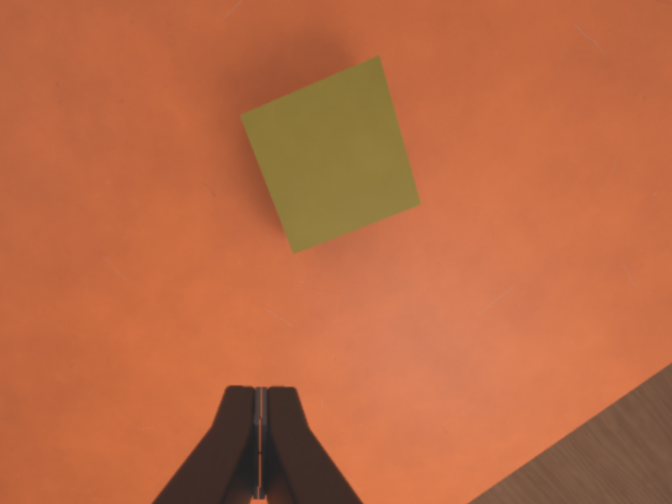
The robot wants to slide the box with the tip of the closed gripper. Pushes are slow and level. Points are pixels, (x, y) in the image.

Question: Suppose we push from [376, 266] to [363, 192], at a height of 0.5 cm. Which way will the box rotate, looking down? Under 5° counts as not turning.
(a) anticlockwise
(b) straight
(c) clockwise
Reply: a
